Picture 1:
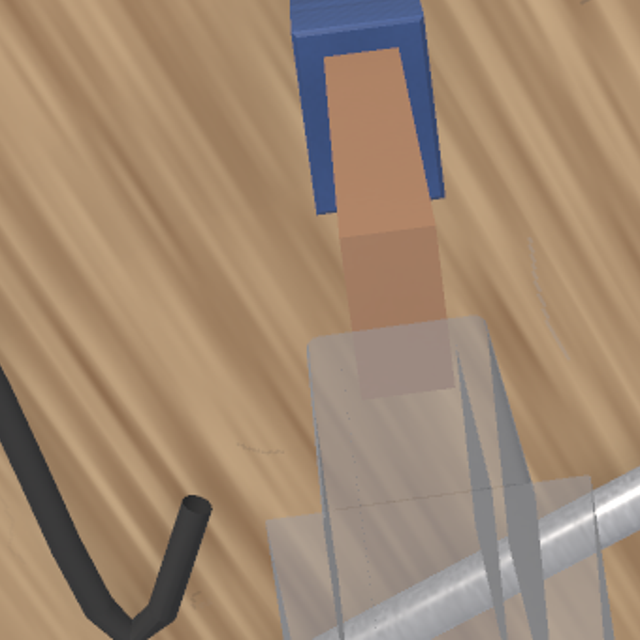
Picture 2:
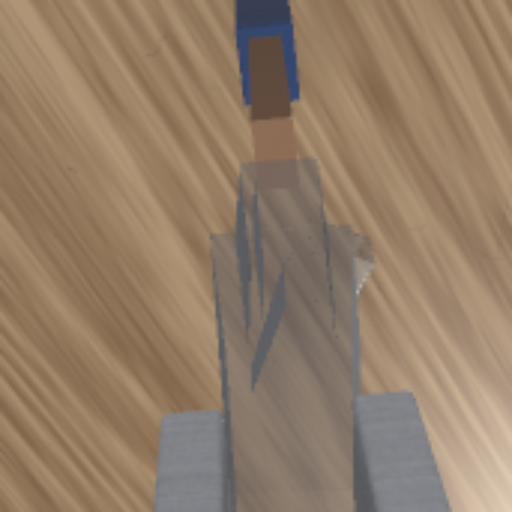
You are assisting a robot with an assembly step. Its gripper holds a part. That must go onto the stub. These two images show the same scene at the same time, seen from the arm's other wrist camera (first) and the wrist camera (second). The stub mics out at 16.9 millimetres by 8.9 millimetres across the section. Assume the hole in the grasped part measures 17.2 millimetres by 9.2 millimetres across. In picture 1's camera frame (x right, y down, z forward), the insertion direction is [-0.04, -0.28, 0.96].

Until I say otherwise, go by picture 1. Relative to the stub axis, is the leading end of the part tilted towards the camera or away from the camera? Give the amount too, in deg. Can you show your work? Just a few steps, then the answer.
Leading end at [409, 444]
20 mm back along its center line: [439, 605]
If it were straight, that would be at [430, 598]
The difference has a component of 9.0 px away from the camera
At about 12.15 px/mm, that's 9.0 / 12.15 = 0.7 mm
Its back end leans asin(0.7 / 20) = 2° that way, so its leading end points towards the camera
=> 2 degrees towards
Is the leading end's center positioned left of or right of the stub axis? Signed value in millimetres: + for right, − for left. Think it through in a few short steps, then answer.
Leading end at [409, 444], stub at [398, 314]
Gap along the axis ≈ 22.4 mm
Pushed straight on, it lands at [391, 314]
Its miss has a component of 6.6 px left
Scale that way ≈ 10.73 px/mm
Offset = 6.6 / 10.73 = 0.6 mm
=> -0.6
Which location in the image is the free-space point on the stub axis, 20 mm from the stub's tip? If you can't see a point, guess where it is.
[414, 428]
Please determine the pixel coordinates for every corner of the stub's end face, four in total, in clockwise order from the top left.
[339, 238], [435, 225], [455, 387], [361, 400]
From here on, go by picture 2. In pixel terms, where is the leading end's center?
[283, 213]
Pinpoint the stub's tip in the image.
[275, 154]
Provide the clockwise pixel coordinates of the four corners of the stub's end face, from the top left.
[250, 121], [292, 116], [299, 186], [258, 190]
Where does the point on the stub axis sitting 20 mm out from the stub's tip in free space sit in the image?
[279, 206]
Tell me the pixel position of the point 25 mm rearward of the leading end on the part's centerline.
[286, 298]
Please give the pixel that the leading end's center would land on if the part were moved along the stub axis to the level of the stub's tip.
[278, 154]
